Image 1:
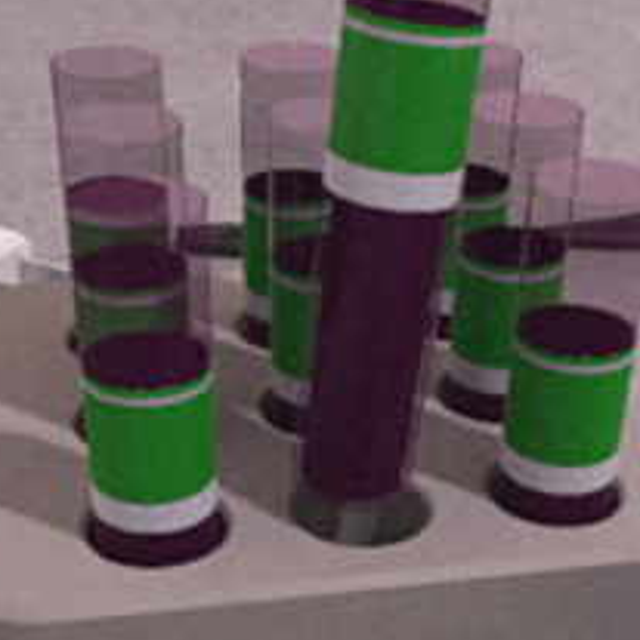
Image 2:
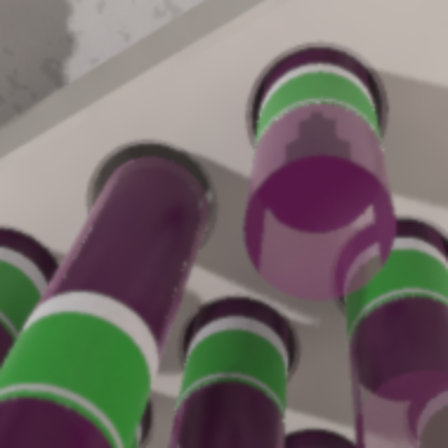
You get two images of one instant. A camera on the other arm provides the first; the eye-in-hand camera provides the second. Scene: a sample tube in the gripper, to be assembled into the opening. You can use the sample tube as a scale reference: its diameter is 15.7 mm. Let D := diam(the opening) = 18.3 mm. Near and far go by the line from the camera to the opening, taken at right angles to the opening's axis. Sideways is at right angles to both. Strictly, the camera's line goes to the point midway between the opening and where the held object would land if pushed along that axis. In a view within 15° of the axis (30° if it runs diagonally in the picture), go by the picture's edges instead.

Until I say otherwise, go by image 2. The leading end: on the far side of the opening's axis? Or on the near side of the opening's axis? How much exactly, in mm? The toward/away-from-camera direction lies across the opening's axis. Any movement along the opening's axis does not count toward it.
2 mm to the near side
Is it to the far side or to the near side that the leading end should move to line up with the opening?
far side
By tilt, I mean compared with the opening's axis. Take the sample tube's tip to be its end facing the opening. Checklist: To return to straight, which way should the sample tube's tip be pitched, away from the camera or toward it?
The tip should be pitched 6° away from the camera.
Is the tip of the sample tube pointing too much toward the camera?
Yes
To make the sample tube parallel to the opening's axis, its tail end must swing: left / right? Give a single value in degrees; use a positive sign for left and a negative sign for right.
-2
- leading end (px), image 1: [349, 483]
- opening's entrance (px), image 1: [361, 504]
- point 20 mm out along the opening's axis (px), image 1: [366, 373]
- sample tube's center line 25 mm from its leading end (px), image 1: [374, 307]
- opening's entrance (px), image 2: [151, 206]
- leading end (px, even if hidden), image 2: [156, 206]
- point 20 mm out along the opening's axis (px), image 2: [132, 257]
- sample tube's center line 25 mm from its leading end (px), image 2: [119, 290]
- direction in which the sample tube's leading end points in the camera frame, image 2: [0.17, -0.61, 0.77]
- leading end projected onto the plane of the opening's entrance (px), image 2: [160, 197]
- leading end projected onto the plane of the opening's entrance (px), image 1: [348, 508]
